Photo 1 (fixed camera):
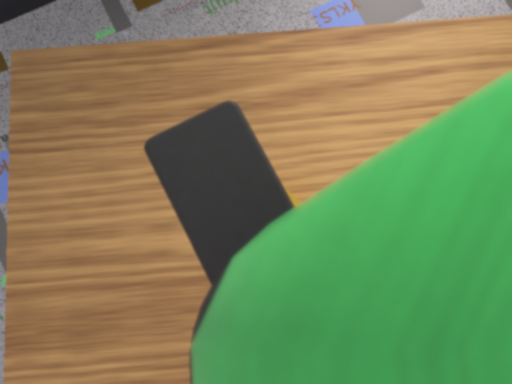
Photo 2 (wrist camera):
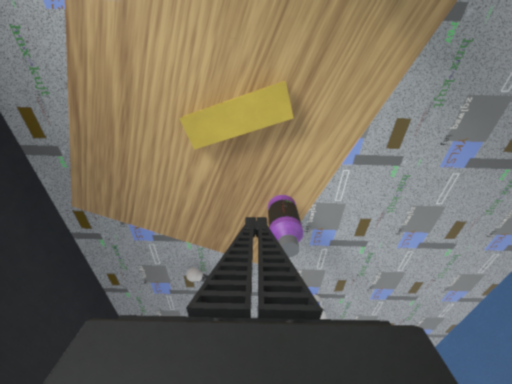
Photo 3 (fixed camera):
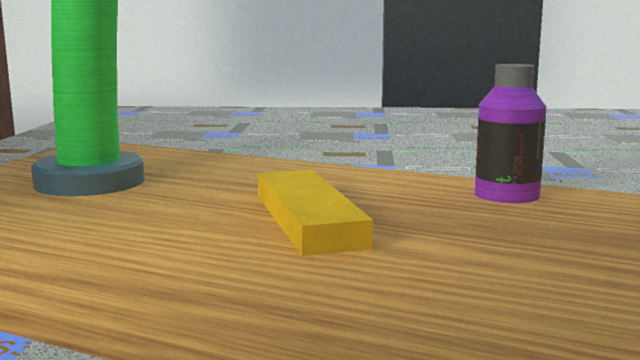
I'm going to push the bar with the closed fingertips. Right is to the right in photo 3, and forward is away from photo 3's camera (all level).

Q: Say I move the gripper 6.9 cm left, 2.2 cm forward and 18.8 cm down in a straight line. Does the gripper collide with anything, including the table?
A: Yes
